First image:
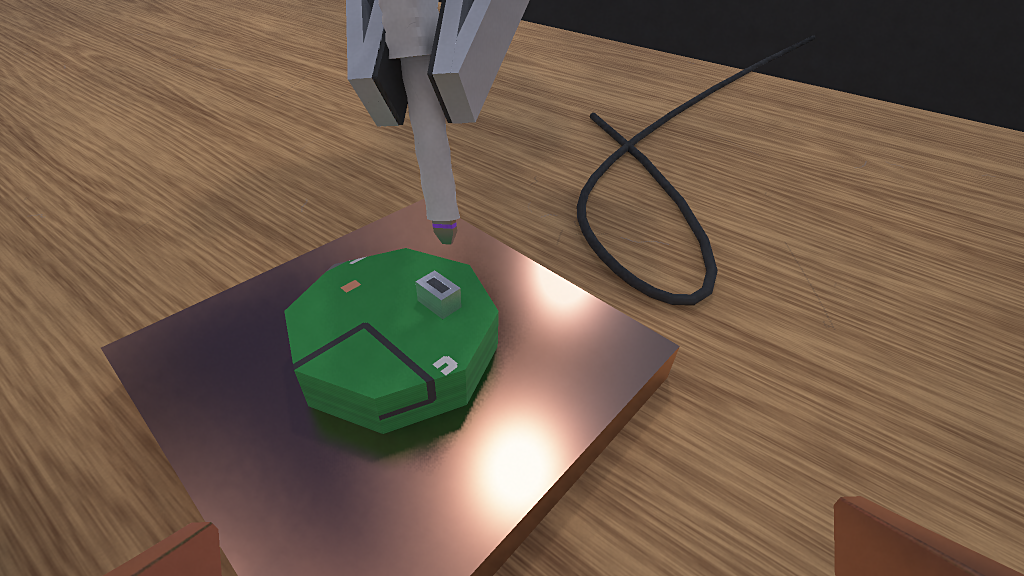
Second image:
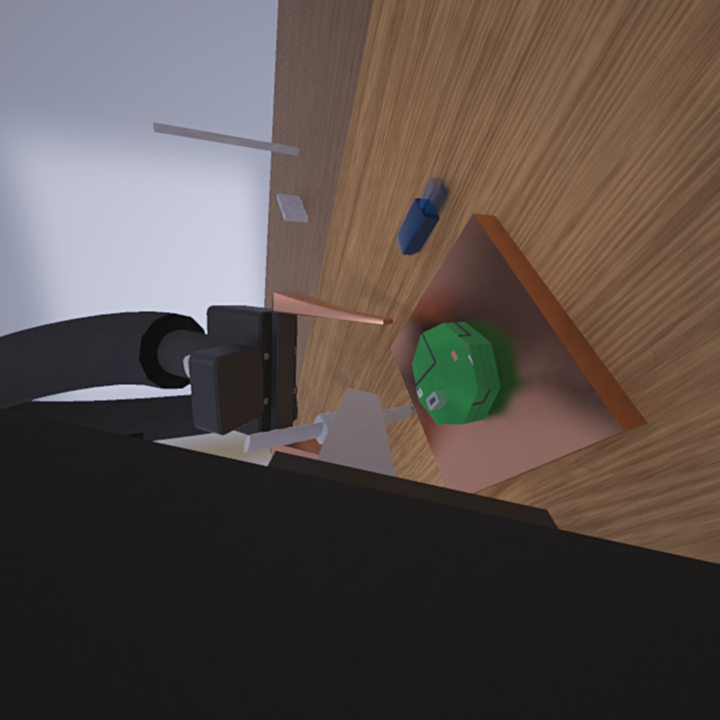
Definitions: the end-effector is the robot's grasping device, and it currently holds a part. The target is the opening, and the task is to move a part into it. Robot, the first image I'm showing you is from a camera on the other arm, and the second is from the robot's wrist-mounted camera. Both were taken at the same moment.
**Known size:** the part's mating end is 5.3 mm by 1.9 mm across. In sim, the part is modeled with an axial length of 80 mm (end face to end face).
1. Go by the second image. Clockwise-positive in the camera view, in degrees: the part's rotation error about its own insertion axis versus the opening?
-18.1°
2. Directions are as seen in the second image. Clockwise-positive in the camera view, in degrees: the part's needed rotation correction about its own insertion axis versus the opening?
18.1°
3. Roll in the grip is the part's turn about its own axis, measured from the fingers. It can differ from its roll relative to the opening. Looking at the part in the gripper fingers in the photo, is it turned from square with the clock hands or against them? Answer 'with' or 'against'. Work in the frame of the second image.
with
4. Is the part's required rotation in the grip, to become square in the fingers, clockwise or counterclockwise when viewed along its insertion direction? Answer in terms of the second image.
Counterclockwise
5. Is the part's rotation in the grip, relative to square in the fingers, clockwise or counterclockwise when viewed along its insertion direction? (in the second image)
Clockwise
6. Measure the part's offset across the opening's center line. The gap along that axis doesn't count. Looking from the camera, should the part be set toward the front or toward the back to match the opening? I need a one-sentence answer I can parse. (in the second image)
It should be set toward the back.
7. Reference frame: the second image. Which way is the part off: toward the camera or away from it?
Toward the camera, 1 mm.
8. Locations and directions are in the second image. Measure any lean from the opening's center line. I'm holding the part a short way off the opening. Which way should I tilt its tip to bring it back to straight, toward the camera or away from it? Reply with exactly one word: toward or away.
toward
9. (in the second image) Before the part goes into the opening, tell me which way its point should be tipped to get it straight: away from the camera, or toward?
Toward
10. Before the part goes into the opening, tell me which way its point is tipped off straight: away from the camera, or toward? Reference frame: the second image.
Away
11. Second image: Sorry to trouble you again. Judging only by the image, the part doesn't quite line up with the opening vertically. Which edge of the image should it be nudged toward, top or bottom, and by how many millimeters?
Top, 3 mm
